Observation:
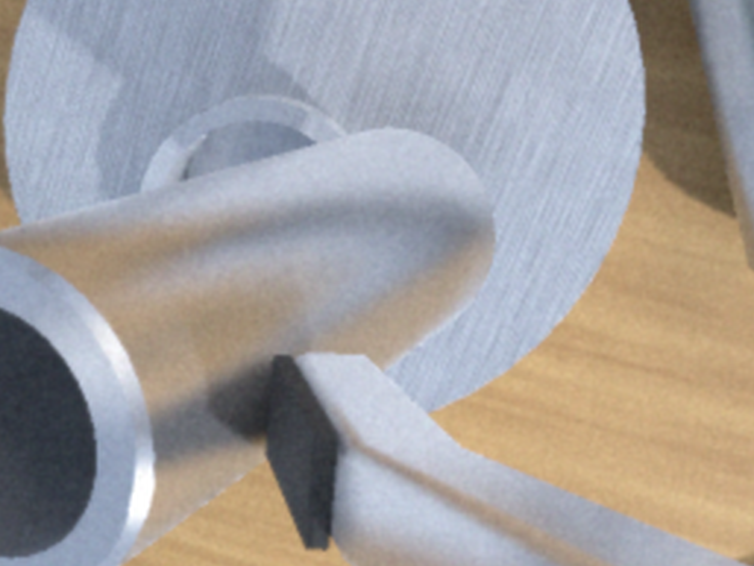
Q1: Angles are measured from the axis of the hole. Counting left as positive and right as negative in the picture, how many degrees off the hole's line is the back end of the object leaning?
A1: 18°
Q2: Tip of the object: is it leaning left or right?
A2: Right.
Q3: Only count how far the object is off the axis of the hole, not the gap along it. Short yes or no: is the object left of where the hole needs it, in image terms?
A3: No
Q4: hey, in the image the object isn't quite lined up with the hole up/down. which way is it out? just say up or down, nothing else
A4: up
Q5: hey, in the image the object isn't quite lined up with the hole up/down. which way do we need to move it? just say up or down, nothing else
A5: down
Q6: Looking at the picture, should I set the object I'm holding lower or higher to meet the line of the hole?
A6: lower
